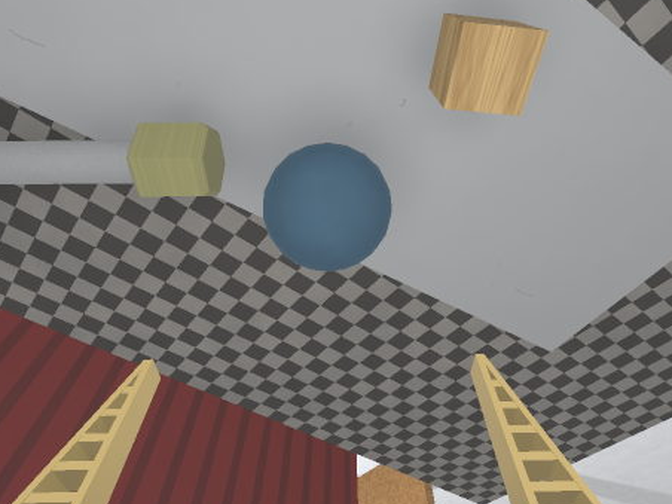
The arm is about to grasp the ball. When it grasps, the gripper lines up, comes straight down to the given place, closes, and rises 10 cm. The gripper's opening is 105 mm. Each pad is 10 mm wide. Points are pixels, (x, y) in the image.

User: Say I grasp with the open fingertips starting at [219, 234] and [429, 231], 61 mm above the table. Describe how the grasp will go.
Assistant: It slips out of the fingers as they lift.
